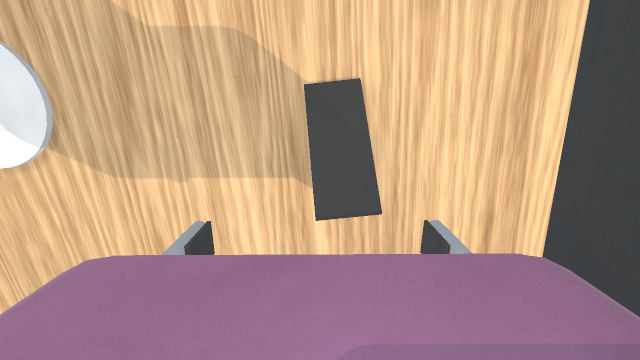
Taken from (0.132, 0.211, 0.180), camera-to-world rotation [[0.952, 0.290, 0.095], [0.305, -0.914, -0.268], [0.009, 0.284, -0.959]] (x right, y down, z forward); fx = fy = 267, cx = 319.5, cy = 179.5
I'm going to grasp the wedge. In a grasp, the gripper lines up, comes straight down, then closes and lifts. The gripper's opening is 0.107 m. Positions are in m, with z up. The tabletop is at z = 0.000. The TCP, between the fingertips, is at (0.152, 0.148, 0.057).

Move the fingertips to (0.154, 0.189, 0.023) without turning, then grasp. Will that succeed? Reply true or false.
true

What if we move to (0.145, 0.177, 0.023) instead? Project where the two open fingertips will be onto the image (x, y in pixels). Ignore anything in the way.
(231, 164) and (408, 164)

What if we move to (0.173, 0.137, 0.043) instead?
(253, 250) and (436, 250)

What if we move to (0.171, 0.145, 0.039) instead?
(254, 235) and (436, 234)

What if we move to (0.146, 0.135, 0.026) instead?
(217, 227) and (385, 227)

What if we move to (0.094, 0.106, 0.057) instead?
(89, 275) and (289, 274)

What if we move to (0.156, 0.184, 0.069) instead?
(227, 180) and (471, 179)
